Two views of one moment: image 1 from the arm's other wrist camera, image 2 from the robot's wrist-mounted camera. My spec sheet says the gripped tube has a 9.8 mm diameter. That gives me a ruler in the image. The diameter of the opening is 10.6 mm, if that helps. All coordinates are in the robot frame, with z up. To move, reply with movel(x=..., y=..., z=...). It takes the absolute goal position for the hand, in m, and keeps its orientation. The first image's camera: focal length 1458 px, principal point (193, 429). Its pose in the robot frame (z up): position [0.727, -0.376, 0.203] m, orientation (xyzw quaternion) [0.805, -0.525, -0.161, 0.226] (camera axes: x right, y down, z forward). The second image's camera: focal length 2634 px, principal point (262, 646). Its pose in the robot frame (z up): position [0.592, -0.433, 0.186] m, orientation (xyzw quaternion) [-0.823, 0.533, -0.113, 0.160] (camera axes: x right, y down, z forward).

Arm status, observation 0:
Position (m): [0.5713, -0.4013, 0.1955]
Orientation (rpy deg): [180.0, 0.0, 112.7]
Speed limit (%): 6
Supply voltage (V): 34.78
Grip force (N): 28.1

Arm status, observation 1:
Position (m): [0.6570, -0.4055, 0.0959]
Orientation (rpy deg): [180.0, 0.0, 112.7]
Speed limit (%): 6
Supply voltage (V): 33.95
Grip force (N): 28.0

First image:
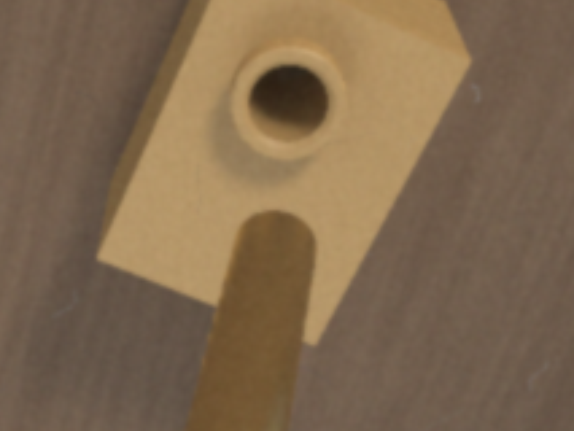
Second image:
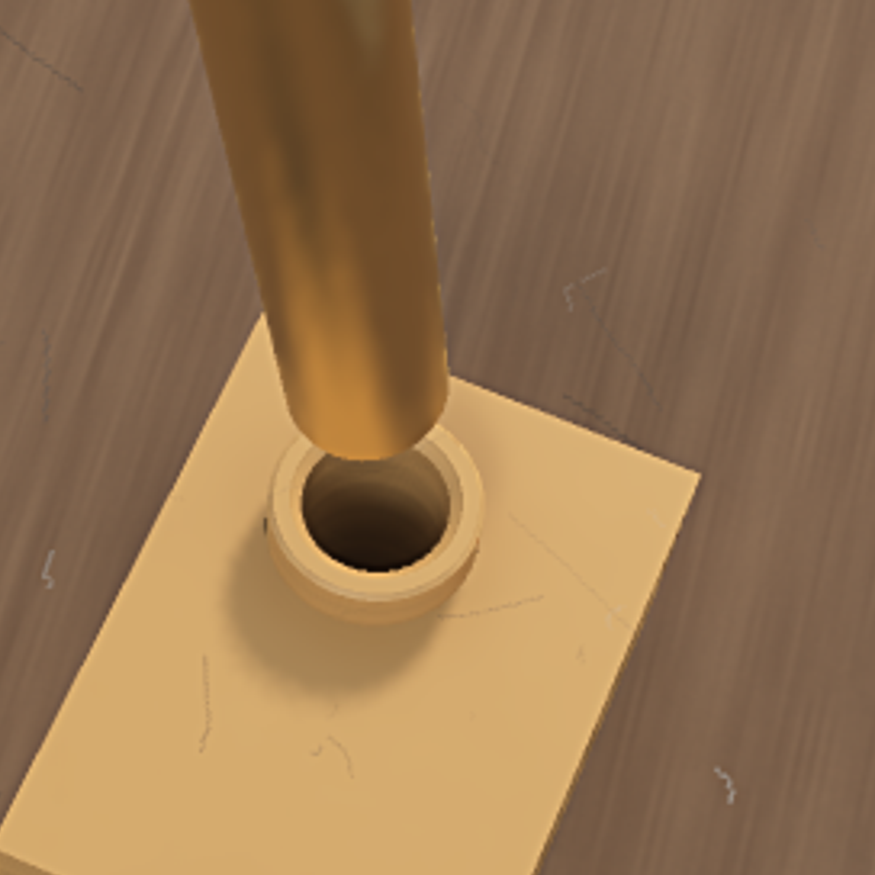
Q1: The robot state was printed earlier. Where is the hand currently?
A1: [0.6570, -0.4055, 0.0959]
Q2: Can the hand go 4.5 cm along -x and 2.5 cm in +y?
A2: movel(x=0.6120, y=-0.3805, z=0.0959)
